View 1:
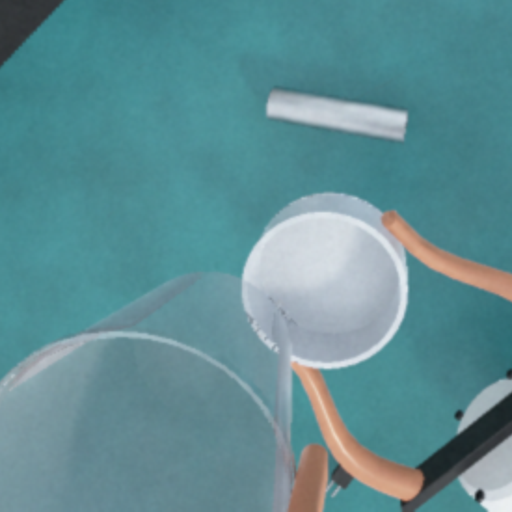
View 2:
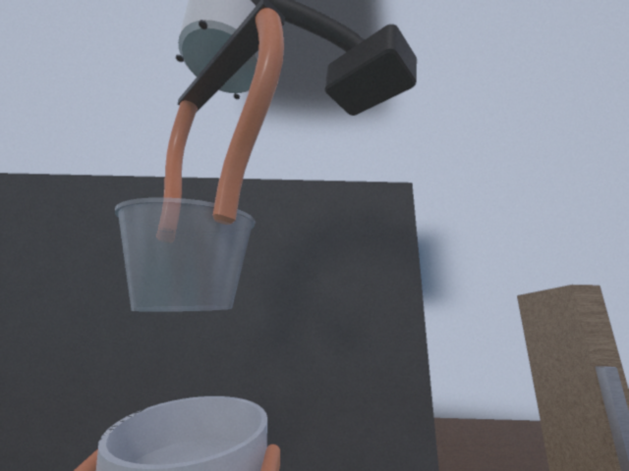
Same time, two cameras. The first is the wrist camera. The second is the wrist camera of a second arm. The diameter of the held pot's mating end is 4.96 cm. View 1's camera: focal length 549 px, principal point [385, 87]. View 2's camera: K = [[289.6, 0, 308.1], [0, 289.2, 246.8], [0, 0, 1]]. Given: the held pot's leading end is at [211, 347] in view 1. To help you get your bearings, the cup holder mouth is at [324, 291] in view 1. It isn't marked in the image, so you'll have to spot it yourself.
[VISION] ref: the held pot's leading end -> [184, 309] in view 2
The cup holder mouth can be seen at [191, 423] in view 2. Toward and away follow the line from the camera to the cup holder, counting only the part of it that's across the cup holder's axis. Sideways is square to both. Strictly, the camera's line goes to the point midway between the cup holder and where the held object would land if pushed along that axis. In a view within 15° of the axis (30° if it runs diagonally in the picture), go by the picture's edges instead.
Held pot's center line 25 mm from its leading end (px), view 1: [178, 404]
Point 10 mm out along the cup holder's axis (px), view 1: [321, 305]
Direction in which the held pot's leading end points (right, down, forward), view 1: [0.03, -0.13, 0.99]
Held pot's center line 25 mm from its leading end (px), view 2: [187, 263]
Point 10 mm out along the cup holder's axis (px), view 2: [192, 398]
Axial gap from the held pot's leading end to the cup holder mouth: 47 mm
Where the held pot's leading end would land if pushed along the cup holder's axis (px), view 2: [178, 401]
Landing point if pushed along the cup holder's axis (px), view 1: [250, 275]
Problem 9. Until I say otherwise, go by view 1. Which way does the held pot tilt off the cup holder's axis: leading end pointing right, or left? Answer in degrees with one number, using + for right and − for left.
1.0
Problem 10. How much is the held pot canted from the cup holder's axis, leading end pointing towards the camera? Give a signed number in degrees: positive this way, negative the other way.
0.0
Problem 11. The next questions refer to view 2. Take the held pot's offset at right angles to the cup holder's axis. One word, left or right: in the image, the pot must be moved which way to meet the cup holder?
right
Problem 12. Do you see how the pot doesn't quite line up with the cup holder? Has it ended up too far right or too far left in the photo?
It's ended up too far left.
